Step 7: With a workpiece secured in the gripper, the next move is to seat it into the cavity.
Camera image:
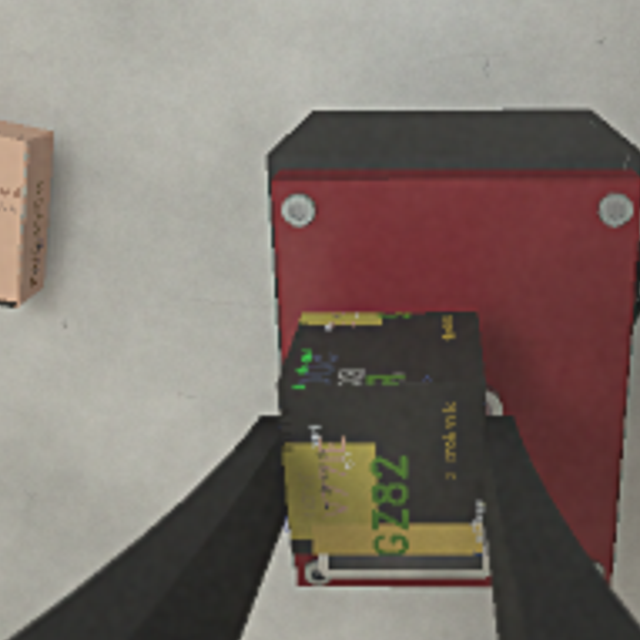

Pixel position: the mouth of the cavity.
[404, 503]
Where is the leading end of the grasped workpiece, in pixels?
[392, 390]
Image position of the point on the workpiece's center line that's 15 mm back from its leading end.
[388, 432]
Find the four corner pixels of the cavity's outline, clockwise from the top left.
[322, 432], [485, 433], [482, 570], [328, 569]
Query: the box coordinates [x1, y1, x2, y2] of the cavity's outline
[322, 432, 485, 570]
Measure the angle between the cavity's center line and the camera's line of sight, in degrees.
32.7
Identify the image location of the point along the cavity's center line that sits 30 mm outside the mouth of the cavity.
[398, 601]
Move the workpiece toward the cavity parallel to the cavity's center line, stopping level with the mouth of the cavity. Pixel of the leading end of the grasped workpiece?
[393, 377]
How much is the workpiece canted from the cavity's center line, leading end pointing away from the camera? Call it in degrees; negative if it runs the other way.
-2.1
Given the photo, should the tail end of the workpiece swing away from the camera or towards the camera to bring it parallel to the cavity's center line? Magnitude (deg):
2.1° towards
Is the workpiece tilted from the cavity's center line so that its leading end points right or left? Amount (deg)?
0.4° left
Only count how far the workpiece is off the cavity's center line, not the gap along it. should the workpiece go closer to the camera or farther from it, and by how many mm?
farther from the camera, 27.5 mm
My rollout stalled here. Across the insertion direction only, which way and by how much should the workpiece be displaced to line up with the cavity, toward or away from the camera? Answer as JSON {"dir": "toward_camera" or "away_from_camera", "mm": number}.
{"dir": "away_from_camera", "mm": 27.5}
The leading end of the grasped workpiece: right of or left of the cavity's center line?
left
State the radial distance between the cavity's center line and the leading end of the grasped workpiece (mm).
27.8
